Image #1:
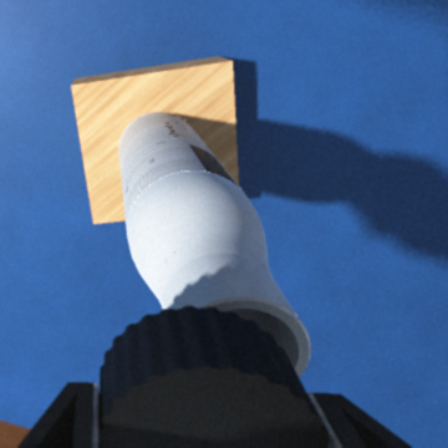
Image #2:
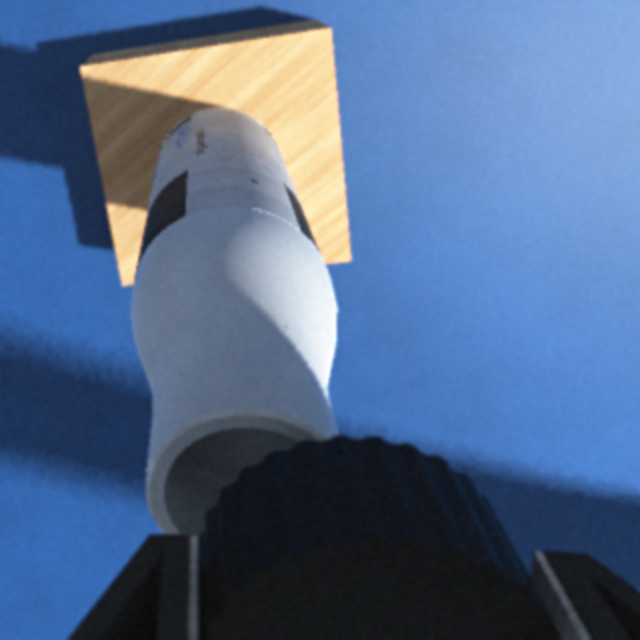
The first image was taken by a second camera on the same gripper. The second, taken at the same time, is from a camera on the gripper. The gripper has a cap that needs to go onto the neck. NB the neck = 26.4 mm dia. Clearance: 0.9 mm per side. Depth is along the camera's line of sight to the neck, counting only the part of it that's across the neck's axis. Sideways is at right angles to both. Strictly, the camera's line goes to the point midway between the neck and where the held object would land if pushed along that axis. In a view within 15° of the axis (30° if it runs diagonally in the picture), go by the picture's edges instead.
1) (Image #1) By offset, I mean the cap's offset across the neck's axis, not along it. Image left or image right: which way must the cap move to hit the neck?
Image right
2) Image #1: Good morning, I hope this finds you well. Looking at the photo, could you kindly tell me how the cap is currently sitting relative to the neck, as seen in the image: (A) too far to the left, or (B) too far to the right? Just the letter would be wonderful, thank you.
A
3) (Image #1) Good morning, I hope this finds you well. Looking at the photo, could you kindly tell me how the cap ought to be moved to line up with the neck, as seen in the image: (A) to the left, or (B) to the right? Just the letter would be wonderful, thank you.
B
